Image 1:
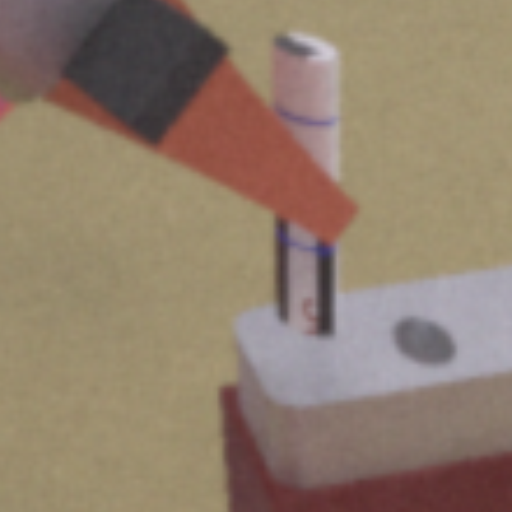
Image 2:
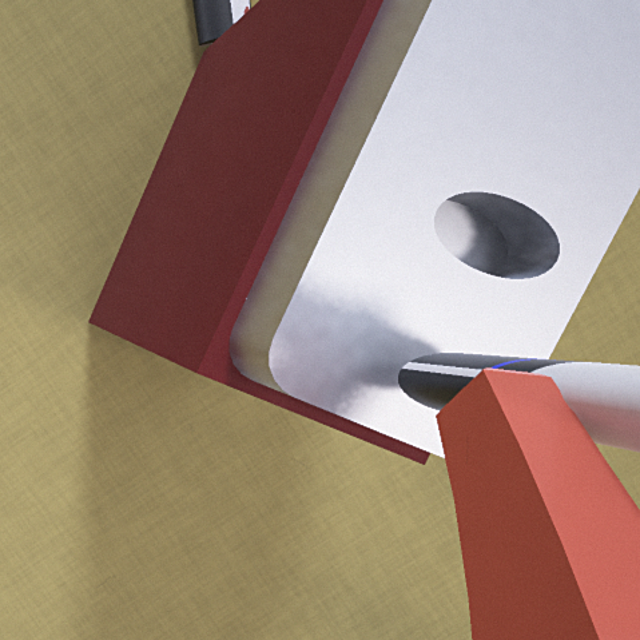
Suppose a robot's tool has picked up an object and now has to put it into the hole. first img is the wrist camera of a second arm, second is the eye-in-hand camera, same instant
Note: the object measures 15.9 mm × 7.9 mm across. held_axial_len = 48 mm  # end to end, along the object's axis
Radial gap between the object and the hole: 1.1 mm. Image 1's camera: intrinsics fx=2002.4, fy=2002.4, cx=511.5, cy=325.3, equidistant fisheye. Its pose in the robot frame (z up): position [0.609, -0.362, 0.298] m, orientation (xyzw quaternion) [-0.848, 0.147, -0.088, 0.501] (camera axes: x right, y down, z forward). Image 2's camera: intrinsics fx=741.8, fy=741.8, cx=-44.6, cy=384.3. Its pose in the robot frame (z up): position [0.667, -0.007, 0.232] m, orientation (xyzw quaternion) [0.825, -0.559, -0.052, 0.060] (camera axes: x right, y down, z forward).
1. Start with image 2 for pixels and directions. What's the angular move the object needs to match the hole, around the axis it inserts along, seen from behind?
15 degrees clockwise
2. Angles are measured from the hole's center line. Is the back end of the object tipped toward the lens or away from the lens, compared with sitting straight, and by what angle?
Toward the lens, 2°
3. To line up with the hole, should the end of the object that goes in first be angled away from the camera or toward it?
toward
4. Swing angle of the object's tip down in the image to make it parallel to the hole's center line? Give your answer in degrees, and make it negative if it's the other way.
-4
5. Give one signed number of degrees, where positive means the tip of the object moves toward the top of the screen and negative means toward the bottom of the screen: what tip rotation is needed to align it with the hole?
4
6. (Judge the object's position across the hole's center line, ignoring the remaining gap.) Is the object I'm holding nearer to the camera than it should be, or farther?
It's nearer than it should be.
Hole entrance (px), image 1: (423, 341)
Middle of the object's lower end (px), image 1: (306, 320)
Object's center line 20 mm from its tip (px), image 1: (305, 210)
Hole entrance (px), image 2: (497, 235)
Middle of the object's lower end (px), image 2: (460, 383)
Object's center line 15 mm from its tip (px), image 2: (546, 395)
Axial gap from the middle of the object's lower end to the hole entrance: 8 mm
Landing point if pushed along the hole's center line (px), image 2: (424, 374)
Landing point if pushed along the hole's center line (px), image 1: (308, 360)
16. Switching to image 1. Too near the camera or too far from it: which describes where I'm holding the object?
Too near the camera.
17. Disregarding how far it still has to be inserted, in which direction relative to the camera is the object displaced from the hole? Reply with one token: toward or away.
toward
